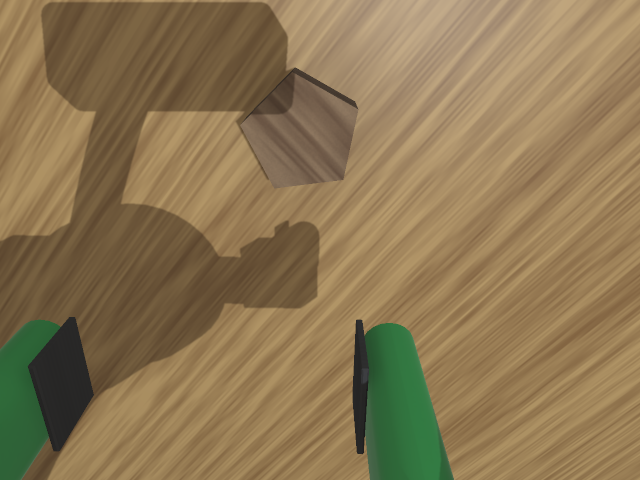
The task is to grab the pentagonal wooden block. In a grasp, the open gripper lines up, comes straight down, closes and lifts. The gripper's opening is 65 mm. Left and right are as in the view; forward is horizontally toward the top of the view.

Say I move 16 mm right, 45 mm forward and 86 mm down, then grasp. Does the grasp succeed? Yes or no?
Yes

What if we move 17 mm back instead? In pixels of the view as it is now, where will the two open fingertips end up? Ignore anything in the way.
(99, 411) and (351, 414)

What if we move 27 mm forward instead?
(60, 255) and (357, 258)

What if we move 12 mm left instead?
(34, 356) and (302, 359)

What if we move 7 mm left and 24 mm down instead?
(100, 303) and (325, 305)
